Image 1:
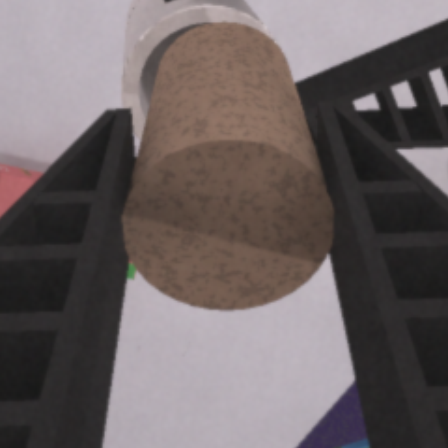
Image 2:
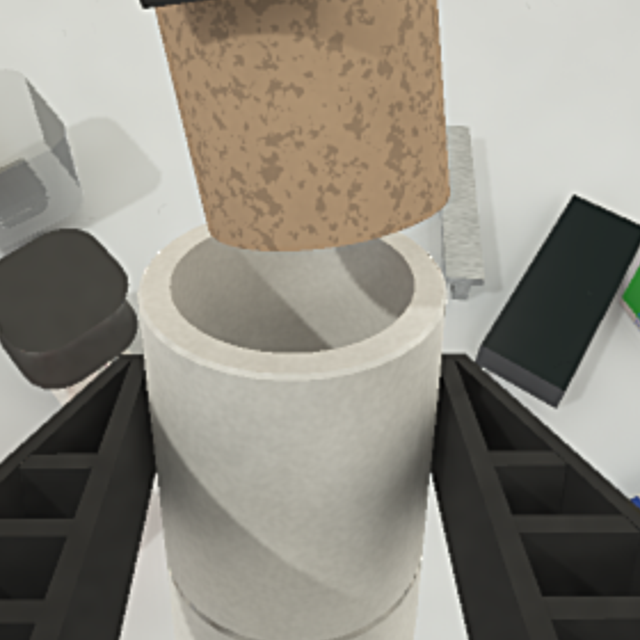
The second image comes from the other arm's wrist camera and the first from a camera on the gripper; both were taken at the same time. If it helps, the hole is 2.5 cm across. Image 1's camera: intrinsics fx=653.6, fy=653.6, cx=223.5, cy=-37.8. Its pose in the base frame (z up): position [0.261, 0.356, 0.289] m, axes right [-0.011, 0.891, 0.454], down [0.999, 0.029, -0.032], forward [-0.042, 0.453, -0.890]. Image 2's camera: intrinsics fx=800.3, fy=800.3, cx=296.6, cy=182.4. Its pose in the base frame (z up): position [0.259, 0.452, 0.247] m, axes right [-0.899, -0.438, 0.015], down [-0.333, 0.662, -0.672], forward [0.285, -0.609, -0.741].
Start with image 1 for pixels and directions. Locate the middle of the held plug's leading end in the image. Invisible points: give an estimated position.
(224, 82)

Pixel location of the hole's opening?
(207, 88)

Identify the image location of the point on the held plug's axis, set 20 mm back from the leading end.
(226, 156)

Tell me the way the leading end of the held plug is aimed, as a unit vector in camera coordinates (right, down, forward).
[-0.02, -0.34, 0.94]

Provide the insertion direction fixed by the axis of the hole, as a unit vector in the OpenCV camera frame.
[-0.13, -0.14, 0.98]

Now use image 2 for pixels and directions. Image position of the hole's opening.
(292, 276)

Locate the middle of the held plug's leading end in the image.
(327, 205)

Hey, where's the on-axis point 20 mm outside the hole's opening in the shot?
(291, 92)

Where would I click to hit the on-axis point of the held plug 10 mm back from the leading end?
(311, 100)

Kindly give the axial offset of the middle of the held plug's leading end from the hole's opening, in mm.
10.0

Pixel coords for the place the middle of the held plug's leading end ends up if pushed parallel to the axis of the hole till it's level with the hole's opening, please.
(326, 295)

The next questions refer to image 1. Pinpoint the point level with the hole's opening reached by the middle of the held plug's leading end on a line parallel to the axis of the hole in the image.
(217, 65)

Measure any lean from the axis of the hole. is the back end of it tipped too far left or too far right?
left

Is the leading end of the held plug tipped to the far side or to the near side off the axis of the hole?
near side

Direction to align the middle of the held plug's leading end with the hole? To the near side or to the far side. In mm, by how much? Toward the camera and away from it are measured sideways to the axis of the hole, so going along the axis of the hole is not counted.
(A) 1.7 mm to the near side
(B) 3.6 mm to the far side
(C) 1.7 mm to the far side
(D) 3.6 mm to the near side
B

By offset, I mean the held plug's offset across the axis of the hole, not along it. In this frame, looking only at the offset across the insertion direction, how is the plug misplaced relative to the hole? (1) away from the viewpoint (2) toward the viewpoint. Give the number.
2
